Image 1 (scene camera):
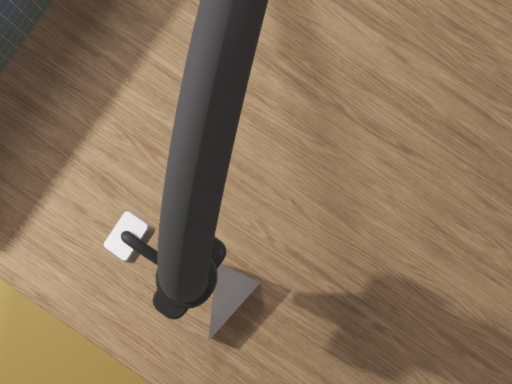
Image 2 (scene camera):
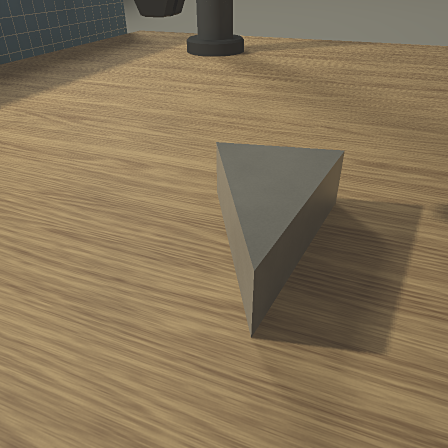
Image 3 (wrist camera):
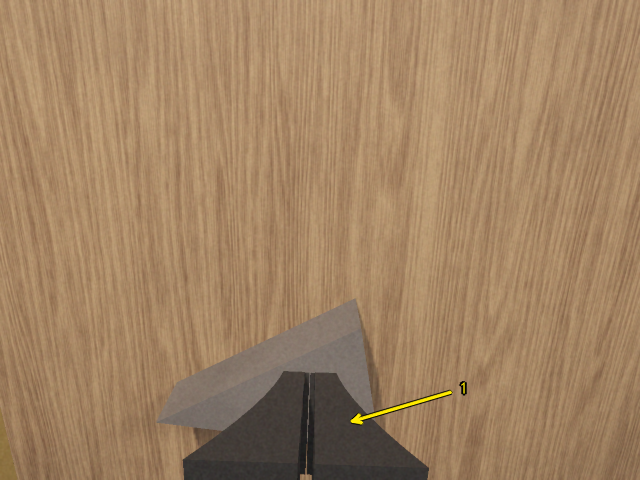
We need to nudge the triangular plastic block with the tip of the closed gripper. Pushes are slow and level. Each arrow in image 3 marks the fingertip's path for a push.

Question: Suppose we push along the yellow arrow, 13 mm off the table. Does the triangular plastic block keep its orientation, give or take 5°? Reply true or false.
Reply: false
